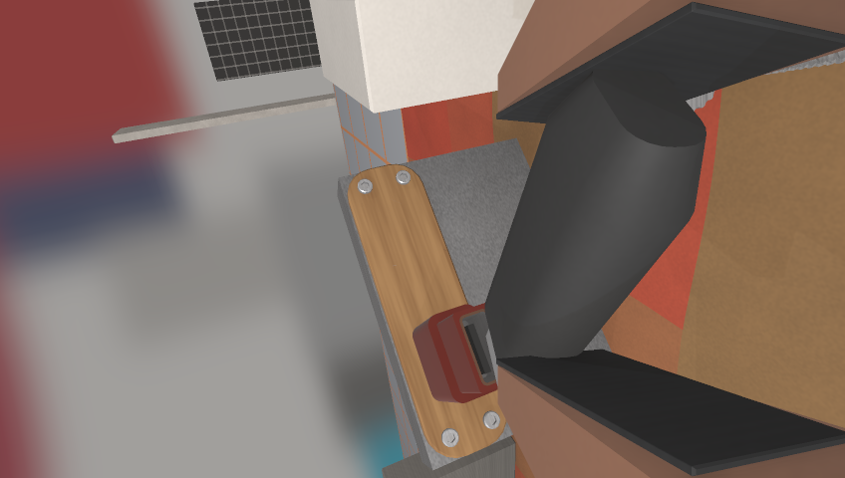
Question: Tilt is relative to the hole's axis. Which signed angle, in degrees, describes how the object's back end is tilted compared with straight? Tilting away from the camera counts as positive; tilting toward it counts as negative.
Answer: -4°
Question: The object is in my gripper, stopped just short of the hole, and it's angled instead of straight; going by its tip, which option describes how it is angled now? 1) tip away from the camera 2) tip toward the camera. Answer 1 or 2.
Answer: 1
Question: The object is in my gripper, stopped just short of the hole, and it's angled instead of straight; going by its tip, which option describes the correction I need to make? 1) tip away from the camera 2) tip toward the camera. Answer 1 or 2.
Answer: 2
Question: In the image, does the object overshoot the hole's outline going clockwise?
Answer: Yes.
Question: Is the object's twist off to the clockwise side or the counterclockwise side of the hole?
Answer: clockwise
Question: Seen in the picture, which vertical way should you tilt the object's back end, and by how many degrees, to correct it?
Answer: Down, 20°
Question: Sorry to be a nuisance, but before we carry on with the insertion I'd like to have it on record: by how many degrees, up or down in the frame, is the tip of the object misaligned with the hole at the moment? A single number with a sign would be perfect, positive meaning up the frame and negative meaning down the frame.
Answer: -20°
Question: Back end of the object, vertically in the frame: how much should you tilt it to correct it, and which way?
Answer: 20°, down
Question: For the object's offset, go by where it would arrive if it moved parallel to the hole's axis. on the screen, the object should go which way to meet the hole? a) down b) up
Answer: b
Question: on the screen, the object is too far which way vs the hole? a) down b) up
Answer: a
